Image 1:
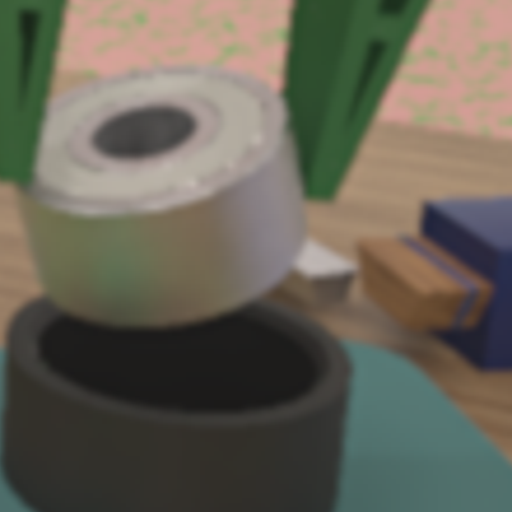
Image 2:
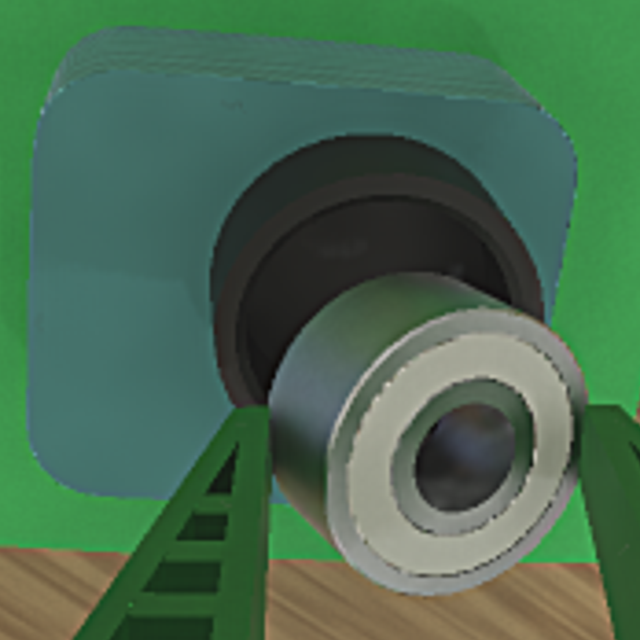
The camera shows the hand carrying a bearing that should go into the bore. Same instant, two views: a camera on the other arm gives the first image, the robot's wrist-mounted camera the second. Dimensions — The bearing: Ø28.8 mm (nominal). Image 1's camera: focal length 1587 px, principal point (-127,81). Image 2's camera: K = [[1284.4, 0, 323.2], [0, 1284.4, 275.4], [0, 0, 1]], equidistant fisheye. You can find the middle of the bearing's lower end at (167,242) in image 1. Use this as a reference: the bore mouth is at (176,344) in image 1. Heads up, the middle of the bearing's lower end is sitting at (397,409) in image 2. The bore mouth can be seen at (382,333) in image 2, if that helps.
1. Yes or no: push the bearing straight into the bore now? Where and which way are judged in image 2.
No. Tilt the bearing's tail end 19.5 degrees to the left, pivoting on its leading end. Move the bearing 1.1 mm to the right and 3.7 mm nearer to the camera. Then slide it straight in.
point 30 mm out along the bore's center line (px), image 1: (198,68)
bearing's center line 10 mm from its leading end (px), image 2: (446,445)
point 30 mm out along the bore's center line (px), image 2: (435,481)
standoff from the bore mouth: 10.0 mm
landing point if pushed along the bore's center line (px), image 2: (382,365)
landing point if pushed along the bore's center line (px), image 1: (161,329)
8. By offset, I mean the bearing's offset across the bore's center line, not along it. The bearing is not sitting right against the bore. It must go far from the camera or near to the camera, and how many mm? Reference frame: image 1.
Near to the camera, by 3.4 mm.
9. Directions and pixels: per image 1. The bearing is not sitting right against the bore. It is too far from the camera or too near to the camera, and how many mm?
Too far from the camera, by 3.4 mm.
